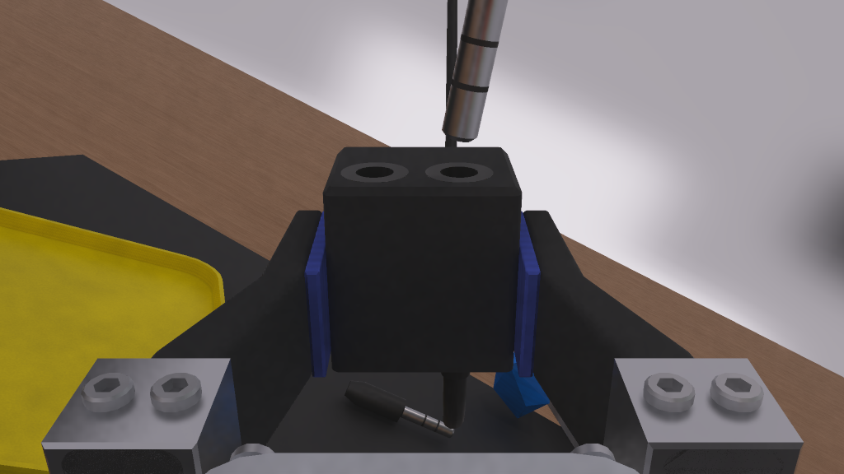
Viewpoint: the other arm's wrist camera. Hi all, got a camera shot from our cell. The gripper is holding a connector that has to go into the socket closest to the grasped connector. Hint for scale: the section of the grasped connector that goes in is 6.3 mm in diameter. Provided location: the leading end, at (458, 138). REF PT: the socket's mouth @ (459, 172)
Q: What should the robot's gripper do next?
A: Tilt the connector's rear end 11° to the left, pivoting on its leading end. Move the connector 2.5 mm further from the camera. Then slide it straight in.
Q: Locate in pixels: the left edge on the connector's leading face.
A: (446, 135)
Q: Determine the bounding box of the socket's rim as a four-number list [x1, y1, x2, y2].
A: [440, 166, 478, 177]
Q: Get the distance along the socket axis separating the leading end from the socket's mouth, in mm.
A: 6.9
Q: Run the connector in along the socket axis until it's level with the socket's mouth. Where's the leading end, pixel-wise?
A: (457, 176)
